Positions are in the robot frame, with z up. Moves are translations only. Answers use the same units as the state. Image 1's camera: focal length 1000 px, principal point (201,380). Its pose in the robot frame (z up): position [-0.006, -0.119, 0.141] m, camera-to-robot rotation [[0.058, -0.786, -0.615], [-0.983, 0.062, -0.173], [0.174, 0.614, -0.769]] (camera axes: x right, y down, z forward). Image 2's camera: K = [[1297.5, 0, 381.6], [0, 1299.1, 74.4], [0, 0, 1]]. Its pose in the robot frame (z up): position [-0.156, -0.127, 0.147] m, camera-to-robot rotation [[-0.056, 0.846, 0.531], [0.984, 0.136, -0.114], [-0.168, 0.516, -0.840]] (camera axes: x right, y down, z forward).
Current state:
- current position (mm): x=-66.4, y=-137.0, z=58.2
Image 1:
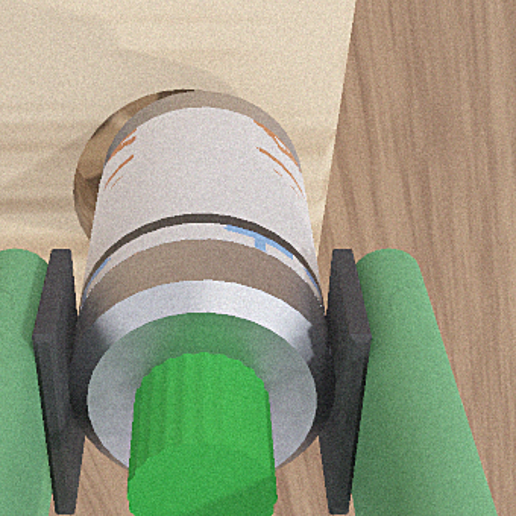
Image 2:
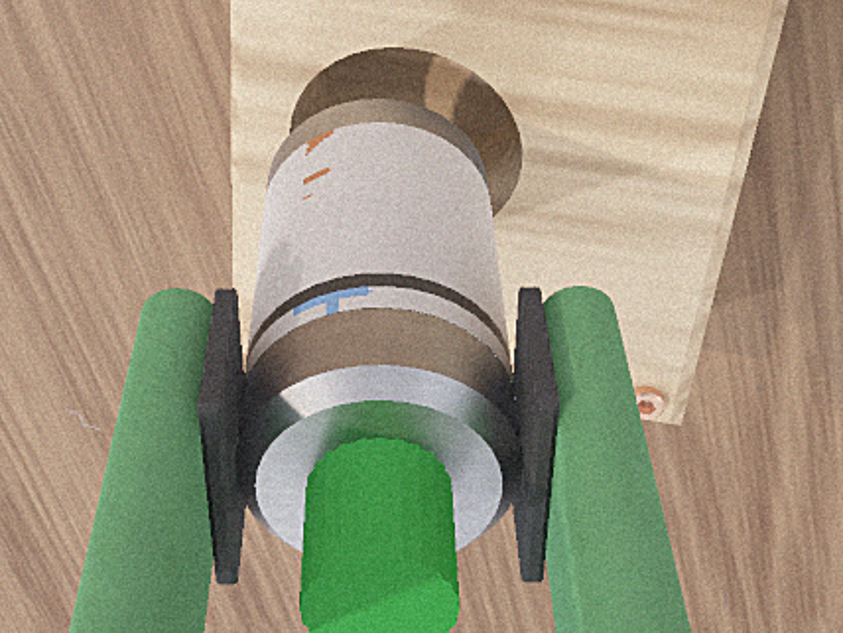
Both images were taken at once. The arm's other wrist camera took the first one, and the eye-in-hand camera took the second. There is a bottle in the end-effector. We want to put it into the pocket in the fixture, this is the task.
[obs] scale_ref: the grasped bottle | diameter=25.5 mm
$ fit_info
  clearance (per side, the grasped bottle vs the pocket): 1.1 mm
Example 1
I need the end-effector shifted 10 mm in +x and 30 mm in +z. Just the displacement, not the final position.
x=10.0, y=0.0, z=30.0
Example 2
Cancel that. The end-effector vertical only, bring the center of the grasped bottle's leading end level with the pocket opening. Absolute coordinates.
x=-66.4, y=-137.0, z=55.1
